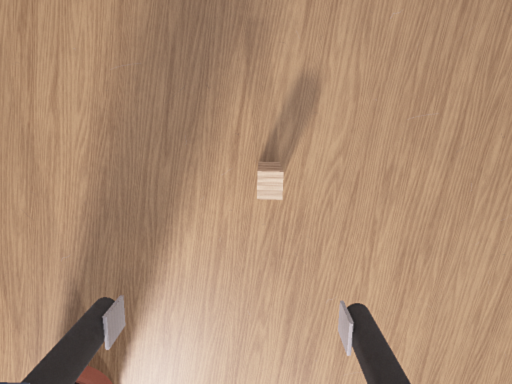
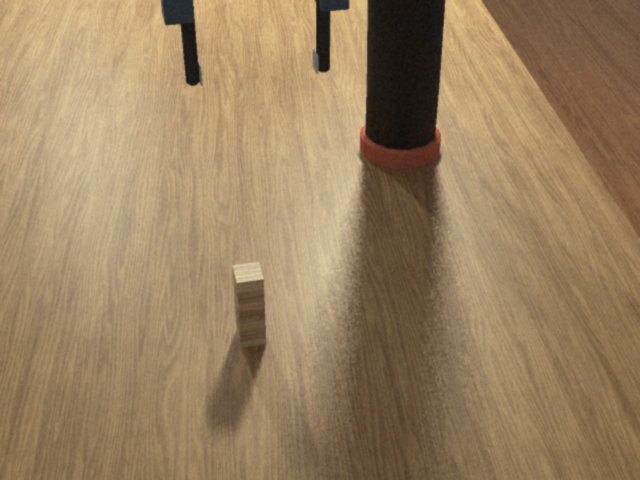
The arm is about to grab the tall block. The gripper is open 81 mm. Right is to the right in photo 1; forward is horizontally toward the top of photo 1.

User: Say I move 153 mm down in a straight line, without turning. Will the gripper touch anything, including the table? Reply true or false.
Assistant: false
